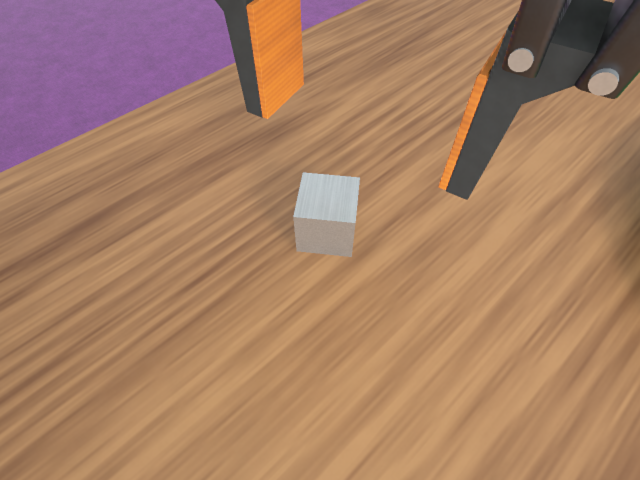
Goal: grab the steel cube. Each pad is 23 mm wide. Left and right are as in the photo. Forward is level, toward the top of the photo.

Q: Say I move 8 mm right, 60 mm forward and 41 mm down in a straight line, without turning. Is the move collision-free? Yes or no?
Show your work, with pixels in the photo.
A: Path of the gripper's tip: [363, 130] to [365, 117]
Height above the table: 72 mm to 31 mm
Nothing is in the way.
Answer: Yes
